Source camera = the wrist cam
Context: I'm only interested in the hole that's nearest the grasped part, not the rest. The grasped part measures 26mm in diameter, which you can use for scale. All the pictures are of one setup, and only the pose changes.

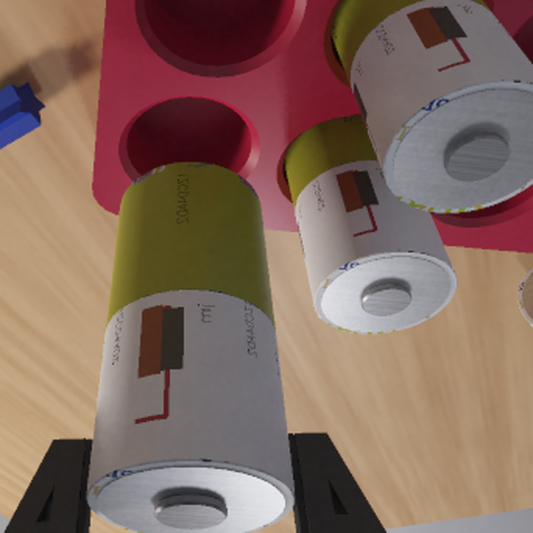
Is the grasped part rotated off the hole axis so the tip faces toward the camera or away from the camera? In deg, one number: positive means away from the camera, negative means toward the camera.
0.6

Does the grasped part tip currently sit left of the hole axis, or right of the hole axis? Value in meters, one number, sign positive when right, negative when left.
-0.0002
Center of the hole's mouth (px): (189, 152)

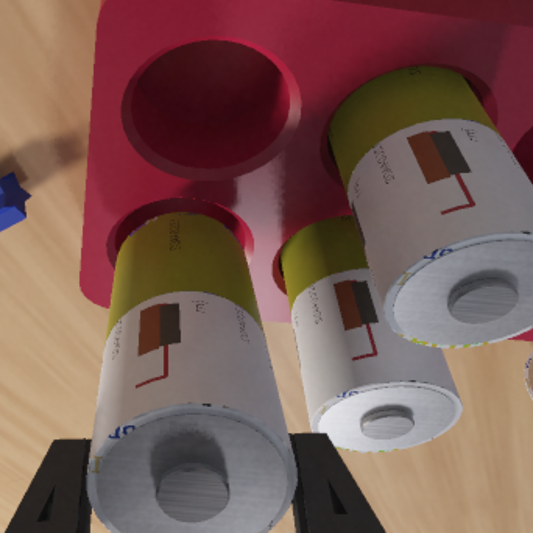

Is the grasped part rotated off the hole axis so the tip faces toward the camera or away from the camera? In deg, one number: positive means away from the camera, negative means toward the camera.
19.4

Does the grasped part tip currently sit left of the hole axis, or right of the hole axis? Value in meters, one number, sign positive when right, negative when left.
0.0002
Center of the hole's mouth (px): (180, 250)

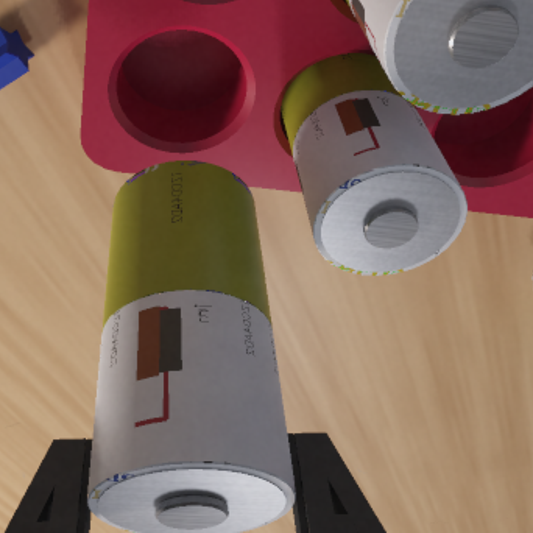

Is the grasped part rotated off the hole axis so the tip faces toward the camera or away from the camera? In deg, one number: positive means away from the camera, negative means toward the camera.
-5.4

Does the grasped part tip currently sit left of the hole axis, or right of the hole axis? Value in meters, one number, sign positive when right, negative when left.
0.0001
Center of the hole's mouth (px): (181, 94)
